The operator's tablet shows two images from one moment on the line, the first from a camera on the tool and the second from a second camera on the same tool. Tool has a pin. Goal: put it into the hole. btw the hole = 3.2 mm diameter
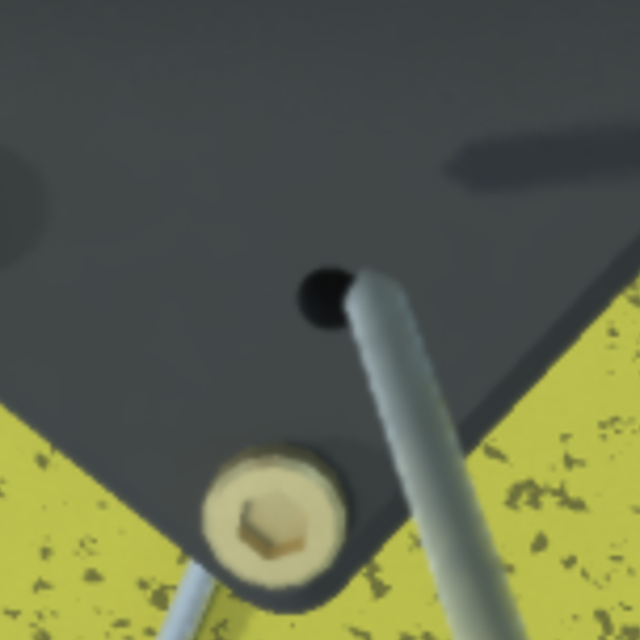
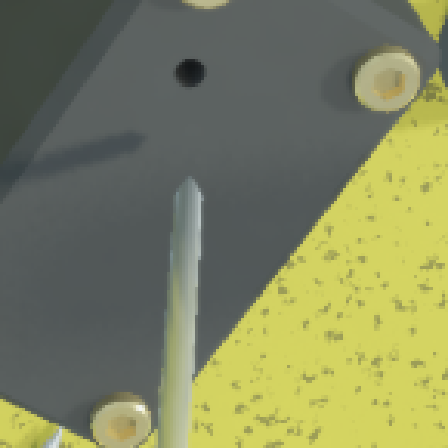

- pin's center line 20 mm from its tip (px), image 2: (182, 286)
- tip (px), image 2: (189, 178)
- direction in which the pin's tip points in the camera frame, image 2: [0.11, -0.49, 0.86]
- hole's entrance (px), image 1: (330, 298)
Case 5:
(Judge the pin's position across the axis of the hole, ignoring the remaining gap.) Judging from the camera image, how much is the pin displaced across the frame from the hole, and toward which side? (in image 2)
3.4 mm toward the left
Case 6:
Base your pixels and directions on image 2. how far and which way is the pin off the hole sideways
3.4 mm left
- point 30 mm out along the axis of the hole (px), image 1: (279, 550)
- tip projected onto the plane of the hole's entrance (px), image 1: (381, 188)
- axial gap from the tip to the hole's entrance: 11.7 mm
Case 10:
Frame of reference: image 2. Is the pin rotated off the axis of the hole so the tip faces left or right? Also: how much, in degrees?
10.0 deg right
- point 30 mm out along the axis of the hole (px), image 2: (242, 218)
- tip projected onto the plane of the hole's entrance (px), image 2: (172, 124)
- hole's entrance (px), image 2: (189, 73)
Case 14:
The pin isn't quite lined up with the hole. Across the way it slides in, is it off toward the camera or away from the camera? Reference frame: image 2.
away
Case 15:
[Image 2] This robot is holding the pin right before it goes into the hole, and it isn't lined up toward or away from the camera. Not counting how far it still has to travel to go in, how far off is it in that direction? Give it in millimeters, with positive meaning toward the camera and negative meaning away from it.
-5.0 mm
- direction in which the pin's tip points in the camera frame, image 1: [-0.10, -0.31, 0.95]
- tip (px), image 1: (365, 272)
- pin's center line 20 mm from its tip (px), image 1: (426, 449)
